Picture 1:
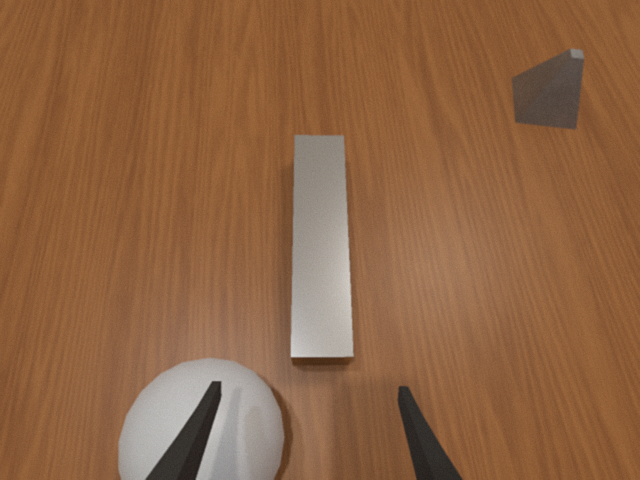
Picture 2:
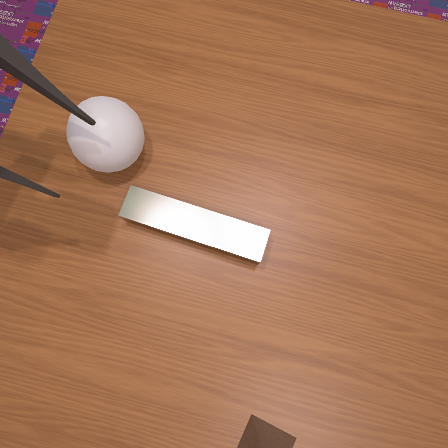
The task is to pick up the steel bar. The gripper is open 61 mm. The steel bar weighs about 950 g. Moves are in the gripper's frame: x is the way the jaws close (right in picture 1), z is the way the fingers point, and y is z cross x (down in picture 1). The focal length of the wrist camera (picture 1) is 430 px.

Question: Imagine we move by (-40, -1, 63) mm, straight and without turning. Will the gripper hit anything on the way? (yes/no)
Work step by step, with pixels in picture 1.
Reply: Path of the gripper's tip: (310, 390) to (231, 309)
Height above the table: 95 mm to 46 mm
Nothing is in the way.
Answer: no

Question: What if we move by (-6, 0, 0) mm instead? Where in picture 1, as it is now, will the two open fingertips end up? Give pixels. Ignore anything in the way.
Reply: (204, 387) and (381, 392)

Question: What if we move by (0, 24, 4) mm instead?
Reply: (225, 440) and (391, 444)
